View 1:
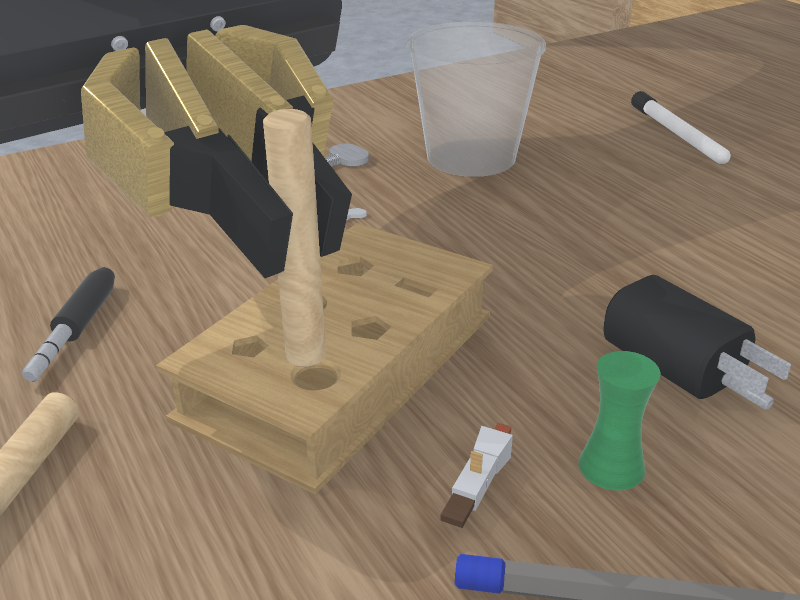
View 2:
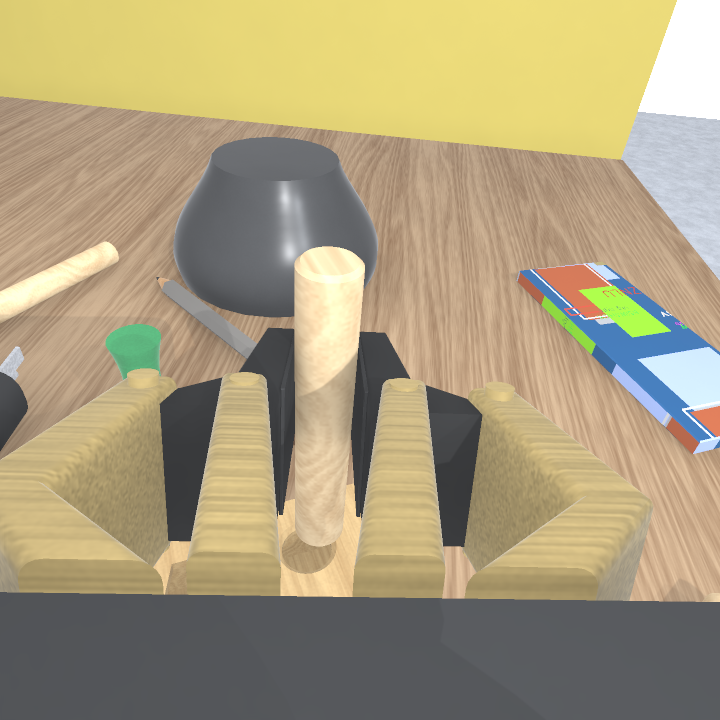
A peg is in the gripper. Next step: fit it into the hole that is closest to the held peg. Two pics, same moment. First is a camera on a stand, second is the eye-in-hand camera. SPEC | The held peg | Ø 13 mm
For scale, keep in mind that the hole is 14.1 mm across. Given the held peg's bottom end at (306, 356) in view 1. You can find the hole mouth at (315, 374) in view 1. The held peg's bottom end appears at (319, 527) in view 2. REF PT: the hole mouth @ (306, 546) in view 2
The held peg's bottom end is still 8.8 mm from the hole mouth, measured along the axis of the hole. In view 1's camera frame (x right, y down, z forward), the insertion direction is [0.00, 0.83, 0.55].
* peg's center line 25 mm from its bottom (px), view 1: (300, 291)
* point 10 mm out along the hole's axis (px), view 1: (313, 349)
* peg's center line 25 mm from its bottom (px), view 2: (321, 466)
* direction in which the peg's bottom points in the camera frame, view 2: [-0.07, 0.78, 0.62]
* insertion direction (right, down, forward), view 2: [-0.07, 0.78, 0.62]
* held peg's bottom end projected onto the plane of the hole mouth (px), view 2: (318, 546)
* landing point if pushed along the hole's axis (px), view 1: (307, 378)

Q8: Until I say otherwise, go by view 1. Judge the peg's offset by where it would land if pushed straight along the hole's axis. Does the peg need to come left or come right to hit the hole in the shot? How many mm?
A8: Right, 2.7 mm

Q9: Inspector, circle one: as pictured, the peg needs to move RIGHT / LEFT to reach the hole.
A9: Right

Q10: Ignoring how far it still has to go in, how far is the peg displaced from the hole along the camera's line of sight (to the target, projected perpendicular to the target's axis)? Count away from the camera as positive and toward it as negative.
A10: -1.7 mm

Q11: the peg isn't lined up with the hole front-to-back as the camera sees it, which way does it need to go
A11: back, away from the camera
